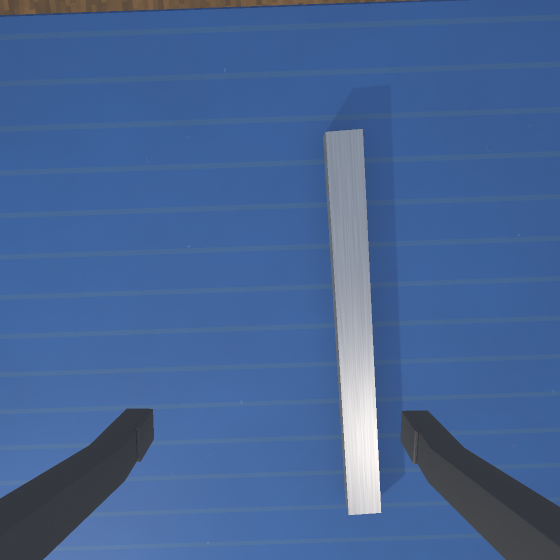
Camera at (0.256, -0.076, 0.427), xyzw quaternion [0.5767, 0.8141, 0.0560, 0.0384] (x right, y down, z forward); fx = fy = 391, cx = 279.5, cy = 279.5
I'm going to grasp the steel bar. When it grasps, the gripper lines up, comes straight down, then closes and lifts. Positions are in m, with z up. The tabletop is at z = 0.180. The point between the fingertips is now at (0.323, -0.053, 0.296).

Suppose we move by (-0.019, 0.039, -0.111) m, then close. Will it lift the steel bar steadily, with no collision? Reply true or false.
true

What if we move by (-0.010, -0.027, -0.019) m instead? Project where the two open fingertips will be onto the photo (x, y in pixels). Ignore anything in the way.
(110, 357) and (331, 359)

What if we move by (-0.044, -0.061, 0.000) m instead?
(18, 250) and (281, 252)

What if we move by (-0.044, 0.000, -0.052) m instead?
(215, 287) and (401, 288)

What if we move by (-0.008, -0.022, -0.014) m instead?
(116, 369) and (344, 370)
